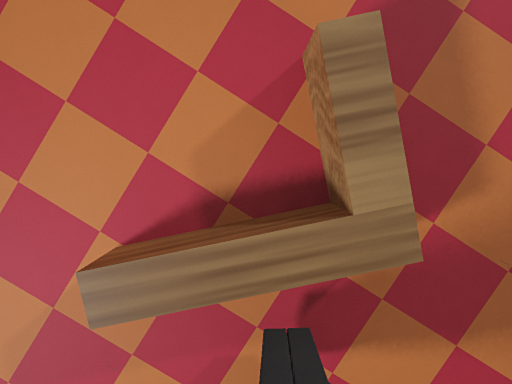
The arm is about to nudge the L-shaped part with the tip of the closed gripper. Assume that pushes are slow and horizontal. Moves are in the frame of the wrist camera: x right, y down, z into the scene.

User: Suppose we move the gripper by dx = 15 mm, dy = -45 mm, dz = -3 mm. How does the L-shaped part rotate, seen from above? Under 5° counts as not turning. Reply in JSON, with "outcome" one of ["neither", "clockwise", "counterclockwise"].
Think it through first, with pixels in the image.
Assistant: The push goes from (286, 352) to (333, 221).
In the image, it goes mostly up.
The center of mass is at (285, 207).
The push's line passes right of the center of mass.
Pushing up, right of the center of mass, turns it counterclockwise.
Answer: {"outcome": "counterclockwise"}

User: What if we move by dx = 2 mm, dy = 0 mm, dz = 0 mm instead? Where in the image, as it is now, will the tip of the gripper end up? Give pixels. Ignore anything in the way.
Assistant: (290, 352)
